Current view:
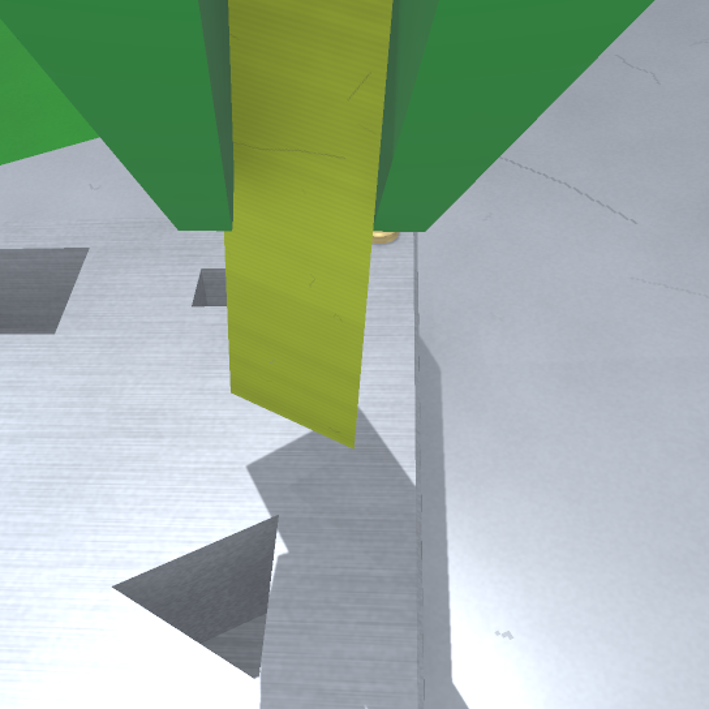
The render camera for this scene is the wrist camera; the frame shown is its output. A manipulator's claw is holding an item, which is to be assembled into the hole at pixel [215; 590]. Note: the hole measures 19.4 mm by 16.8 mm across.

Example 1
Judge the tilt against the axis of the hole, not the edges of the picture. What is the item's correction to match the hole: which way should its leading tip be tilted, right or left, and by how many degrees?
Right, 5 degrees

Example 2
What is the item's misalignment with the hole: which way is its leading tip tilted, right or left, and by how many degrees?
Left, 5 degrees

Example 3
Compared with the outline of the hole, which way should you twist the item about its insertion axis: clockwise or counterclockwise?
Twist it clockwise.

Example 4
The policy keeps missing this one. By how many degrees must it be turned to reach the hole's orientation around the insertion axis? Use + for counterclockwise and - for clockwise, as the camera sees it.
-5°

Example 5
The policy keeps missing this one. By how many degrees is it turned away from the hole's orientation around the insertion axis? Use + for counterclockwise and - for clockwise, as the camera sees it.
5°

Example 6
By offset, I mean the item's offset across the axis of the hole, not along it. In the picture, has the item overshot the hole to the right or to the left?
It has overshot to the right.

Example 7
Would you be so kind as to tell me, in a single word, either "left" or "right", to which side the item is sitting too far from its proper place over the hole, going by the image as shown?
right

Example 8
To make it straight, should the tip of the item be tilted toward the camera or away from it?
The tip should be tilted 4° toward the camera.

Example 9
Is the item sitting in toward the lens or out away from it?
out

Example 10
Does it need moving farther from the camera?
No.
